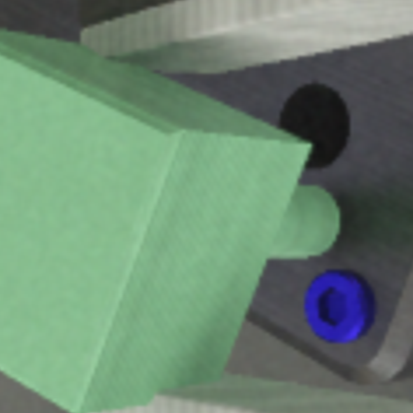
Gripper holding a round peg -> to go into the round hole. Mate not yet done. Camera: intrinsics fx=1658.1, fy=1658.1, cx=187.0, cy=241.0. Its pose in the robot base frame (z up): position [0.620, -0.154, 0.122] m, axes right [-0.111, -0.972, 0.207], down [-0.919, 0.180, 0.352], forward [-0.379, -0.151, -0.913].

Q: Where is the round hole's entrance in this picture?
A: (313, 126)

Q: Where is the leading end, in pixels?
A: (307, 220)

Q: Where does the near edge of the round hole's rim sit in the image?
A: (350, 126)

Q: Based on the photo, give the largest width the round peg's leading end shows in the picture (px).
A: 71

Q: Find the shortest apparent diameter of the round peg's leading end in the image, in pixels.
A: 63

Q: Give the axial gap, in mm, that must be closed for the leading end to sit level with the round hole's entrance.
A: 1.5 mm

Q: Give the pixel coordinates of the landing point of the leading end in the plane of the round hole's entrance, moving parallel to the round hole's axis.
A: (319, 220)

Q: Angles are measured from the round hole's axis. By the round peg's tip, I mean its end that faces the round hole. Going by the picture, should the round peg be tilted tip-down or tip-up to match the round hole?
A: tip-up

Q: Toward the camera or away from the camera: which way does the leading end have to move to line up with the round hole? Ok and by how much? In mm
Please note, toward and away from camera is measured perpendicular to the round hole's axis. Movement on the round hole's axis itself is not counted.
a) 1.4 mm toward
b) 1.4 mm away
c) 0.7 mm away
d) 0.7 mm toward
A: c

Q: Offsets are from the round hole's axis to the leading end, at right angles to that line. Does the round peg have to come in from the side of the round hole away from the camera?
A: No

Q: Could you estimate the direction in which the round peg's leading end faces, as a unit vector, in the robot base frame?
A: [-0.38, -0.63, -0.68]

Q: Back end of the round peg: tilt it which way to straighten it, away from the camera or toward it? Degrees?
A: Away from the camera, 8.4°

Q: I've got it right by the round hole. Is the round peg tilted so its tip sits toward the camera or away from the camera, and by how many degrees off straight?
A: Tip away from the camera, 8.4°

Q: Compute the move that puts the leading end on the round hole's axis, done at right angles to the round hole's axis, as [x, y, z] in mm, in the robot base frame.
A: [6.3, -0.9, -2.6]

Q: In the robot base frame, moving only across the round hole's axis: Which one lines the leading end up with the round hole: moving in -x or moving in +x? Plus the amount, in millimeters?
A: 6.3 mm +x
